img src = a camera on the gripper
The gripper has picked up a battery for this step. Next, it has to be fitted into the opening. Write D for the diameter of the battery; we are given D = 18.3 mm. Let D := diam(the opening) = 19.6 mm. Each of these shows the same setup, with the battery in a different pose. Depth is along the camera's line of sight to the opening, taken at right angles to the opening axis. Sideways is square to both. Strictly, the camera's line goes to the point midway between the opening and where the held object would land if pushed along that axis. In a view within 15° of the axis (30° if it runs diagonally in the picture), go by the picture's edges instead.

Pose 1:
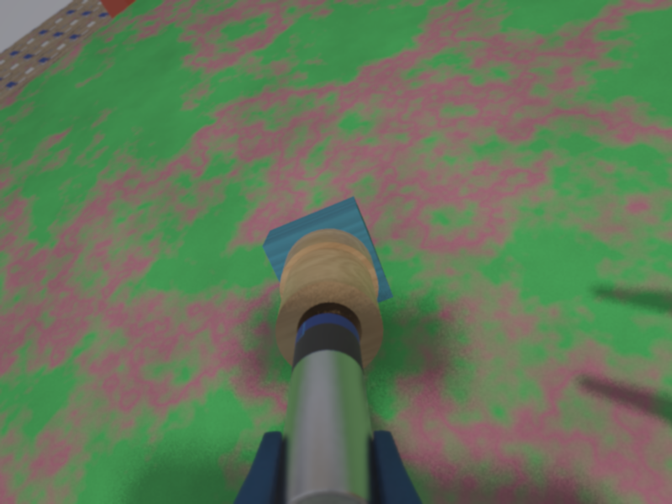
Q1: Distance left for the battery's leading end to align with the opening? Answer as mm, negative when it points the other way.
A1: -0.5
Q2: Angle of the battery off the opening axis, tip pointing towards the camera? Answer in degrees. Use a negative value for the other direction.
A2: +1
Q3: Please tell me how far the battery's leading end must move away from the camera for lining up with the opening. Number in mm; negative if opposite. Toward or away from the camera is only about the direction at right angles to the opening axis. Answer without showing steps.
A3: +0.3
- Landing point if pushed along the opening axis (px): [327, 331]

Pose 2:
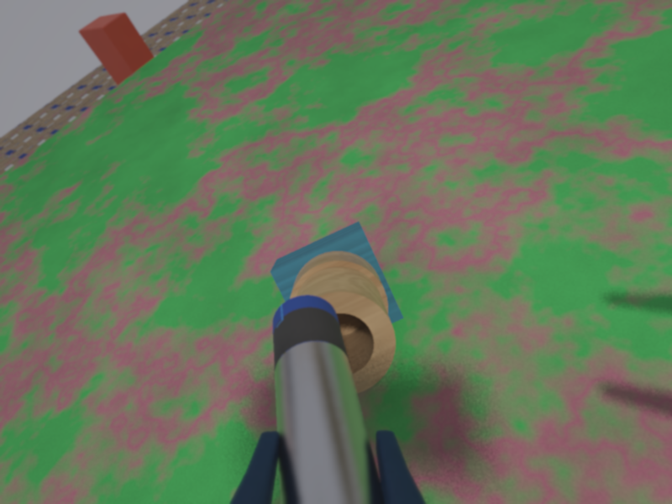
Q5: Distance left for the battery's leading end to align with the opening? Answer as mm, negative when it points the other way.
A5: -10.5
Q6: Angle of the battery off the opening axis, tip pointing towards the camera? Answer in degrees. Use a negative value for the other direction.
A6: +16
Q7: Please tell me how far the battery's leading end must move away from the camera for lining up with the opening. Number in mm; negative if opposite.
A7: +8.5
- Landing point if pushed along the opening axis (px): [305, 316]

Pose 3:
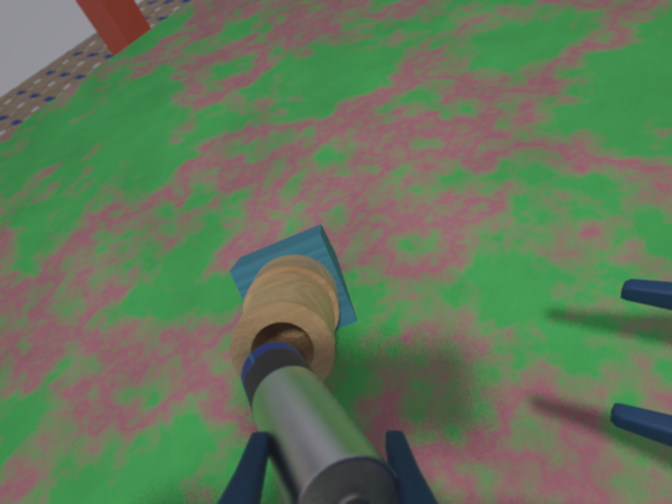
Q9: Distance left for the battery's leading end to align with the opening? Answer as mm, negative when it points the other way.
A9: -1.3
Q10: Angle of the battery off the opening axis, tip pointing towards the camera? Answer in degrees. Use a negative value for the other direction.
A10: -10
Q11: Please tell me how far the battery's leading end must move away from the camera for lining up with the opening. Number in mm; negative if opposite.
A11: -1.1
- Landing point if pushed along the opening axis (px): [277, 354]

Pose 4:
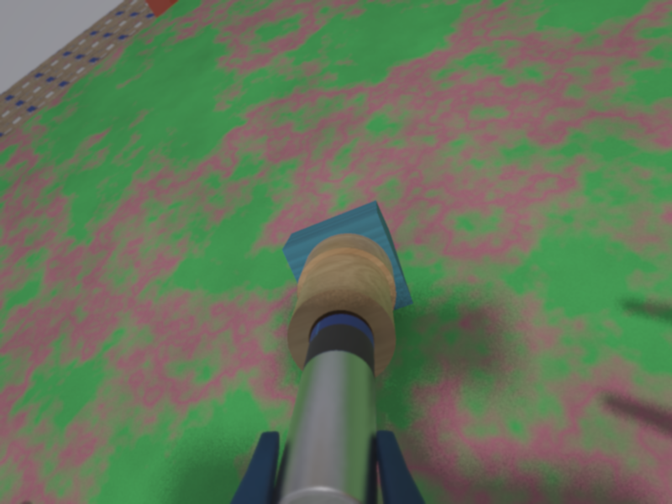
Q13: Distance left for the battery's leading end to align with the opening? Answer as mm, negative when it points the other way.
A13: +0.3
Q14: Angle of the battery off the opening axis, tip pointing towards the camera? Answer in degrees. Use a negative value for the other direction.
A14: 0
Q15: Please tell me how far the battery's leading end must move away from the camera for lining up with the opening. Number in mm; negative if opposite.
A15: +1.8
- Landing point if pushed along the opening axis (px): [342, 334]

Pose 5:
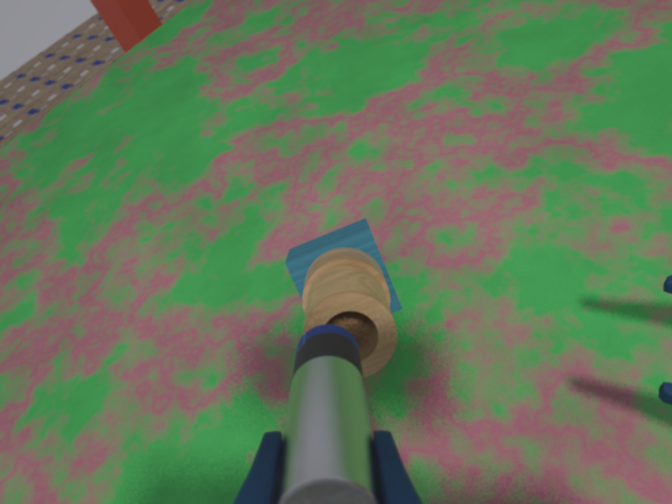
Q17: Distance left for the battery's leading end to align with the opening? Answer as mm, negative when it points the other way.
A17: -7.2
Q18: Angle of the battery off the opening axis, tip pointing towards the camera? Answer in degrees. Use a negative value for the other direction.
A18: -2
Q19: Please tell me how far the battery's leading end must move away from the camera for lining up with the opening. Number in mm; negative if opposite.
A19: +7.5
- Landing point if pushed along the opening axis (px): [327, 318]

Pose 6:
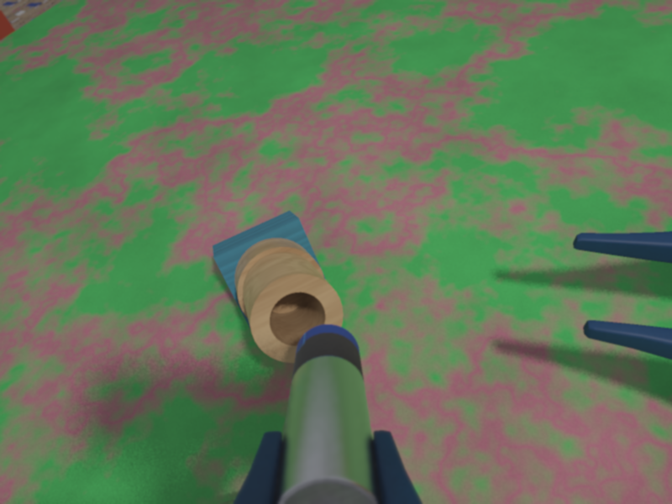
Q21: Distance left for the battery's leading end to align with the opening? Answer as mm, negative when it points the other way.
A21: +3.0
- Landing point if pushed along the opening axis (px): [307, 317]

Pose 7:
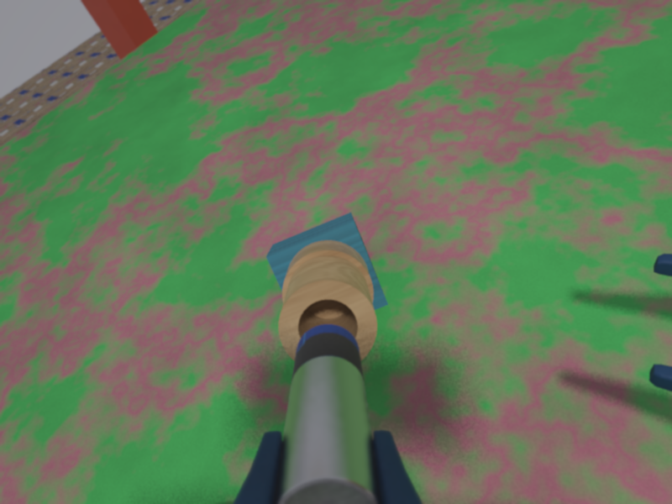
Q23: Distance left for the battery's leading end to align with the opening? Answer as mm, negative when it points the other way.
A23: 0.0
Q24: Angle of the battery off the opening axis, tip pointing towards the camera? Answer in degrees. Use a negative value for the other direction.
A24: 0
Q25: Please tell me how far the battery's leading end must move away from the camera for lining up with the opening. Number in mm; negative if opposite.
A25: 0.0
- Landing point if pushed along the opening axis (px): [327, 327]

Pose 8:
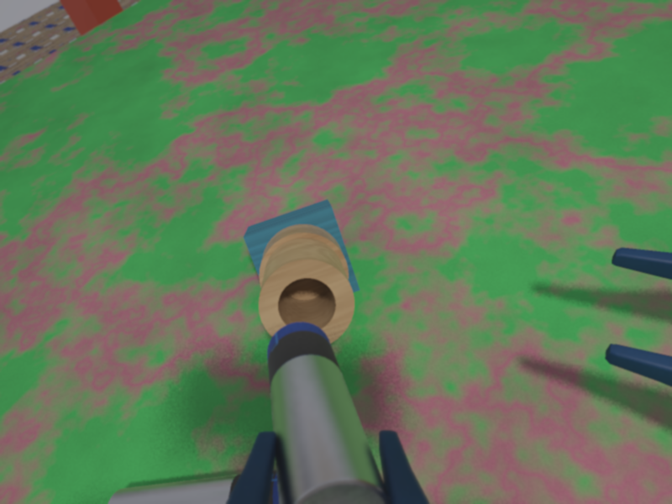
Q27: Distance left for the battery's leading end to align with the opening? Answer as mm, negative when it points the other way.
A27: -3.3
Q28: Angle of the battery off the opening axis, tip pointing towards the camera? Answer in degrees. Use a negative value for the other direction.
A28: +1
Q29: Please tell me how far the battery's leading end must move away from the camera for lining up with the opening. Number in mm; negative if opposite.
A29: -3.9
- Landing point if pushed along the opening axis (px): [297, 317]
